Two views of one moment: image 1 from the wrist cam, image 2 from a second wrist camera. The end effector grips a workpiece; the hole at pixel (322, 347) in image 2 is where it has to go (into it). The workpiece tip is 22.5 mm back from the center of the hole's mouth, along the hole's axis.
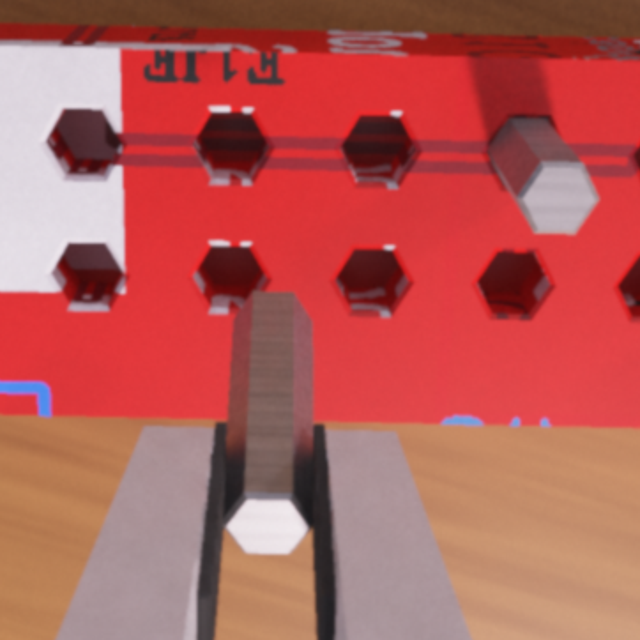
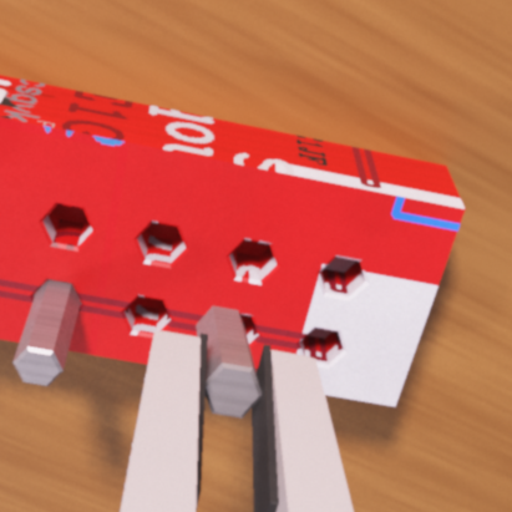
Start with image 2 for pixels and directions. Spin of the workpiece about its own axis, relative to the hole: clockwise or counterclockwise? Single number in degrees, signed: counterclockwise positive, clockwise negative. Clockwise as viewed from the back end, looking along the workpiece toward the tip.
0
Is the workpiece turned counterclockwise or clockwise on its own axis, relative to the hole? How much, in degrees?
0 degrees
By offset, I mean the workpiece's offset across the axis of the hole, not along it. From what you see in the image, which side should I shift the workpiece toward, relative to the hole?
The right
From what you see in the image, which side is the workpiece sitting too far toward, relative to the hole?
The left
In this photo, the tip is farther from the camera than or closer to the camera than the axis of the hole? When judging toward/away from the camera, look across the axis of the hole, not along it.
closer
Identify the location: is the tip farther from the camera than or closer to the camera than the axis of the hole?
closer
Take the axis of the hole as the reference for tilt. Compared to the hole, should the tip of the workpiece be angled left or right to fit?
Right.
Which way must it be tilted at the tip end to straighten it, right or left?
right
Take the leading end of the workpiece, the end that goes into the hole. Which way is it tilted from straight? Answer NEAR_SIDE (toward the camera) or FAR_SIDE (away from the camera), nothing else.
FAR_SIDE
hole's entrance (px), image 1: (82, 143)
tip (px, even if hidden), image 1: (273, 318)
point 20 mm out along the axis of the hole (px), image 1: (60, 180)
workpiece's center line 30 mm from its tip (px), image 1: (268, 497)
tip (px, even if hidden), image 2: (221, 328)
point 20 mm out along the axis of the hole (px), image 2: (329, 406)
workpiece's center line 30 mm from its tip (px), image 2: (230, 382)
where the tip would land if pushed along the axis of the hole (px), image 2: (222, 266)
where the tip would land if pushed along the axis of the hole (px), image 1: (274, 262)
